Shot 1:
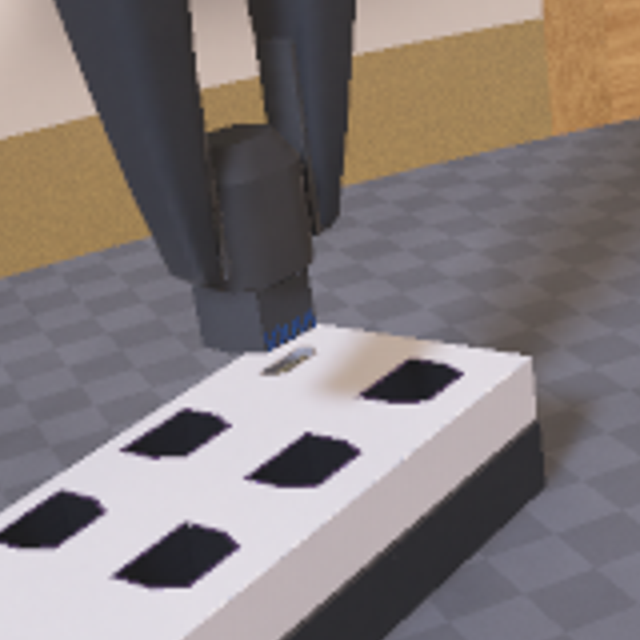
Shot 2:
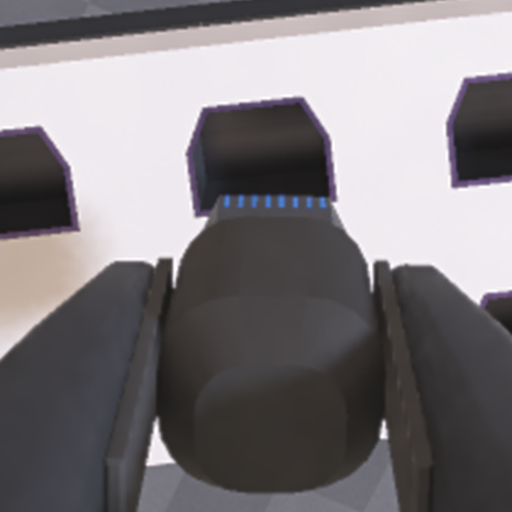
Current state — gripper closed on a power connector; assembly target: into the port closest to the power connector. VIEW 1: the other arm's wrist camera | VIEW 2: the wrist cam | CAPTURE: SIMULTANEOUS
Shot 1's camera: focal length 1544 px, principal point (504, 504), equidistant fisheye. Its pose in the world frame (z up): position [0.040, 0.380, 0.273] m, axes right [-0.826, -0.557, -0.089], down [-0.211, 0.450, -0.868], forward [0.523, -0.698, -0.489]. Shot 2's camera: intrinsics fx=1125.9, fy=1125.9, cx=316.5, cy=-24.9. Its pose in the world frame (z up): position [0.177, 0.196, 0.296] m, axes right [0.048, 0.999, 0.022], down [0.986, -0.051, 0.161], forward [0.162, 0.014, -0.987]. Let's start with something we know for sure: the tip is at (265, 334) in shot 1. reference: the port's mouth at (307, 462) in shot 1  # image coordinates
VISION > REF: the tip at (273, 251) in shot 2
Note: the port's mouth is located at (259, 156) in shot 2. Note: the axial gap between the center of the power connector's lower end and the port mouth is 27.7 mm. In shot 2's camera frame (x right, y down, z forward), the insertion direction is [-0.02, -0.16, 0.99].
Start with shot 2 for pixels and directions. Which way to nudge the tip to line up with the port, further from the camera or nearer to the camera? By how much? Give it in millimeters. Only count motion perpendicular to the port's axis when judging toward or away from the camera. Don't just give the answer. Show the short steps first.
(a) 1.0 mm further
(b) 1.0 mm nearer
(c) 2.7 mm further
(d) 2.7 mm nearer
Shot 2: tip at (273, 251), port at (259, 156)
Shot 1: tip at (265, 334), port at (307, 462)
Let g be the gap along the axis, d the offset away from shot 2's camera, and s the offset to the right in shot 2
s ≈ 2.7 mm
In shot 2 it looks 11.4 mm out along the axis: 0.32 g + 0.95 d - 0.02 s = 11.4
In shot 1 it looks 25.0 mm out along the axis: 0.89 g + 0.35 d - 0.28 s = 25.0
Solving: g = 27.9 mm, d = 2.7 mm
So: d
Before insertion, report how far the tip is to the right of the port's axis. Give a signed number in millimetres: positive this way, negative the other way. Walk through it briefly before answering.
Tip at (273, 251), port at (259, 156)
Gap along the axis ≈ 27.7 mm
Pushed straight in, it lands at (276, 176)
Its miss has a component of 18.7 px to the right
Scale that way ≈ 6.81 px/mm
Offset = 18.7 / 6.81 = 2.7 mm
So: 2.7
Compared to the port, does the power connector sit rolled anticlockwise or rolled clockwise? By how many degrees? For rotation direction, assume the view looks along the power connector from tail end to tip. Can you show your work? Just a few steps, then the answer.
Across its tip, its midline runs from (196, 250) to (351, 252)
Matched to the port, that would run from (196, 260) to (351, 242)
So it's rolled about 8° clockwise
So: Clockwise, 8 degrees
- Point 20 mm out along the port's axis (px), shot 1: (292, 369)
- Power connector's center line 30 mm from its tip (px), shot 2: (271, 376)
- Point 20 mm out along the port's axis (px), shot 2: (255, 205)
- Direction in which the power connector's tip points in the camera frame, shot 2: [-0.03, -0.16, 0.99]
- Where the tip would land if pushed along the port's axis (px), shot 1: (287, 464)
